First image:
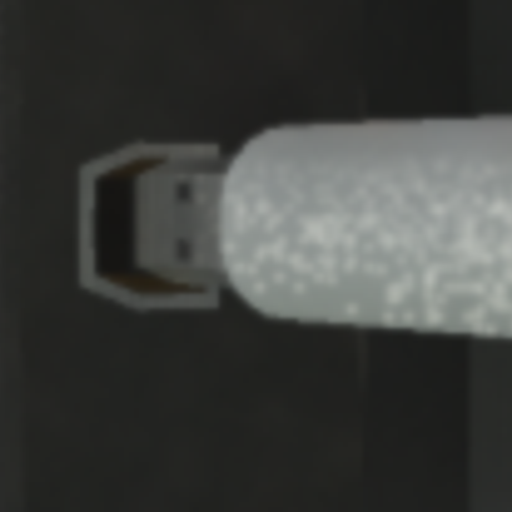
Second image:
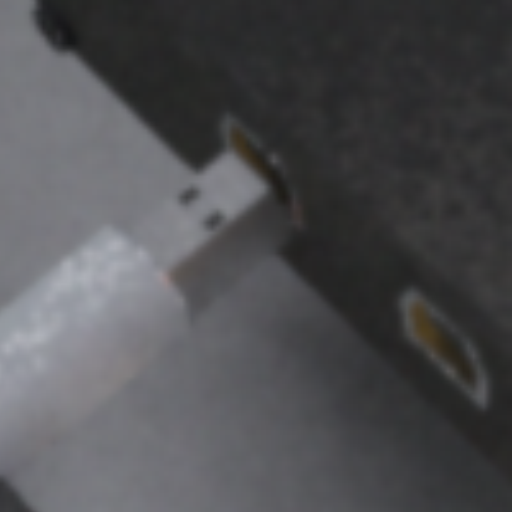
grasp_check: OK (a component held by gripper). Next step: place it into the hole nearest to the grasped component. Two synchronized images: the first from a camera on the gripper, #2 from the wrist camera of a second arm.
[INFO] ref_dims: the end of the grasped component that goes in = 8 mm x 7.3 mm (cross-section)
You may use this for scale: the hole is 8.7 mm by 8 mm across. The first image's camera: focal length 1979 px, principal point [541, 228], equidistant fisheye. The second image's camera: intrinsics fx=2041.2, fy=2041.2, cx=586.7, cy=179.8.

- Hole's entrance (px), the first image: [150, 226]
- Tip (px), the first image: [184, 220]
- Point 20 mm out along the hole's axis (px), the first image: [304, 225]
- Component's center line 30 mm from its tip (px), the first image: [497, 226]
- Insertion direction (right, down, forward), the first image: [-0.59, 0.00, 0.81]
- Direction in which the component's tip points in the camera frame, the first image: [-0.68, -0.01, 0.73]
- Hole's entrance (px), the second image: [260, 167]
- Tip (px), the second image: [260, 187]
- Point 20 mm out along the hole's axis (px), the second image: [76, 302]
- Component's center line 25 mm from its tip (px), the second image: [36, 369]
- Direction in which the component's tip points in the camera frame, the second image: [0.73, -0.63, 0.28]
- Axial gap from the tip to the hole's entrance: 0.6 mm
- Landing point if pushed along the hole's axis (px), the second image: [266, 183]
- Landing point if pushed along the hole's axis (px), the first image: [180, 220]
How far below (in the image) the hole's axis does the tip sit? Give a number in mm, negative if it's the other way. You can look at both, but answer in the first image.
-0.4
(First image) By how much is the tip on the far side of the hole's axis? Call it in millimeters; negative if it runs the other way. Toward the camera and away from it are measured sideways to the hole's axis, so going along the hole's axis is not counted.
2.1
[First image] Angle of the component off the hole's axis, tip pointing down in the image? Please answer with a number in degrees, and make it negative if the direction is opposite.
-1
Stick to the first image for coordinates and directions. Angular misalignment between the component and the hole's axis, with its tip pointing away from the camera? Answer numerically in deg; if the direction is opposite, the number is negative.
-7
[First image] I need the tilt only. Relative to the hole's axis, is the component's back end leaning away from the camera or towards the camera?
Away
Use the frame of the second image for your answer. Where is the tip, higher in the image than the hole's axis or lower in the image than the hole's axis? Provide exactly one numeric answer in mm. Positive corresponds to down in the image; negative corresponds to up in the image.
1.4
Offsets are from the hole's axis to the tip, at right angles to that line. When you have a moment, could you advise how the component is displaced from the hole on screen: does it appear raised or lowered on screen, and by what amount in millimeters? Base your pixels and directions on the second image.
Lowered, 1.4 mm
